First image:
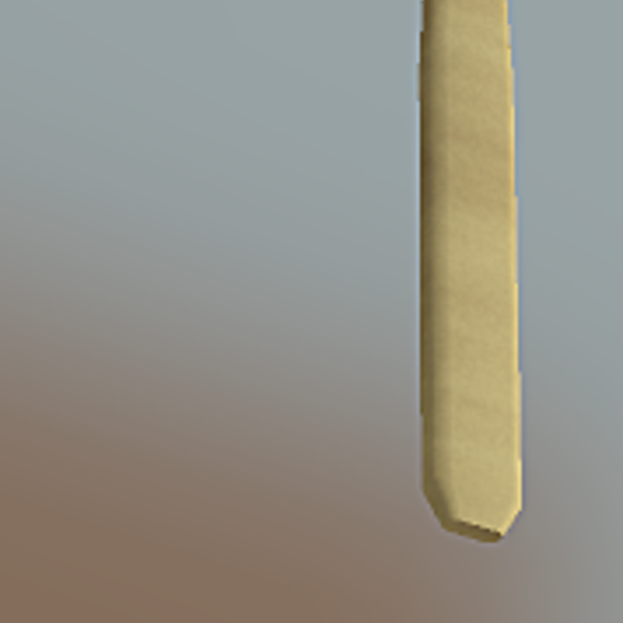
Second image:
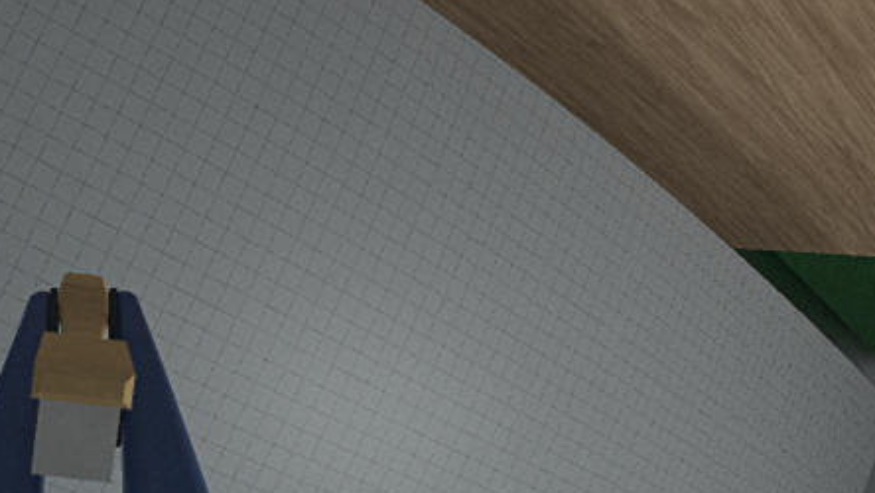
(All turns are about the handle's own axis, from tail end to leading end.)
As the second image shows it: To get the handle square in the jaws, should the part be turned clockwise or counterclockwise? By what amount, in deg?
Counterclockwise, 7°
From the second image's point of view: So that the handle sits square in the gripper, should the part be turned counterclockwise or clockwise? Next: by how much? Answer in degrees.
Counterclockwise, 7°
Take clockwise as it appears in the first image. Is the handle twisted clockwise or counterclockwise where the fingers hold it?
Counterclockwise
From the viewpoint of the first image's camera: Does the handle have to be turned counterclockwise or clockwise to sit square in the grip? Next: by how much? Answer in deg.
Clockwise, 7°
